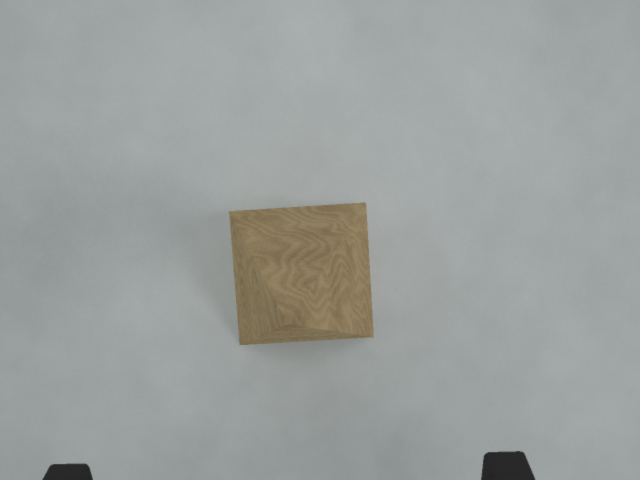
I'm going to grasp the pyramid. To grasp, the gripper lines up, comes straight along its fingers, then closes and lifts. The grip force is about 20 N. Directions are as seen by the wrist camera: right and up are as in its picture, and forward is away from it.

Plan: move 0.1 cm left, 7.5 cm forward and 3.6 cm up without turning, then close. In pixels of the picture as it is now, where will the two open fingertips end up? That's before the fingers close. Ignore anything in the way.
(180, 274) and (413, 266)

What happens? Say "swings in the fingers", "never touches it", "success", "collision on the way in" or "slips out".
success
